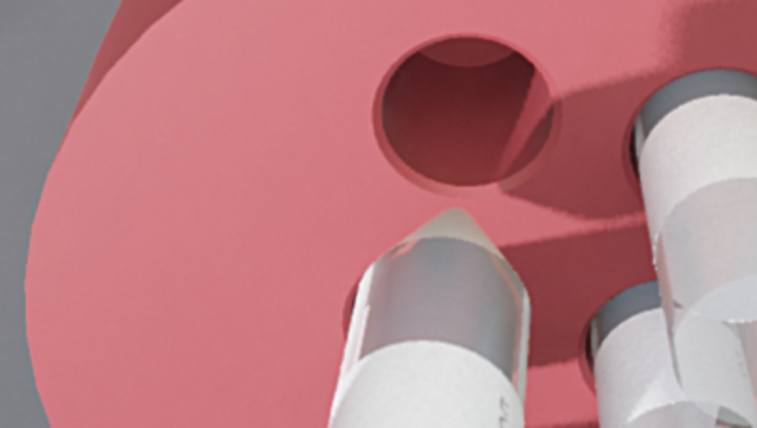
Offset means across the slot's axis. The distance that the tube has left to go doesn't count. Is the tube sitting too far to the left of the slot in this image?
Yes
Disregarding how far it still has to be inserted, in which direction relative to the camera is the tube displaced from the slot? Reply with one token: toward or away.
away
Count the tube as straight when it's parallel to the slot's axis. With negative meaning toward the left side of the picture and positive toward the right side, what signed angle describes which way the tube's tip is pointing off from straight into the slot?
+4°
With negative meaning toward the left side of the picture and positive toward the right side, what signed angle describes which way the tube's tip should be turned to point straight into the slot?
-4°
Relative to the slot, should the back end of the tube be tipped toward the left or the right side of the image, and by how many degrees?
Toward the right side, 4 degrees
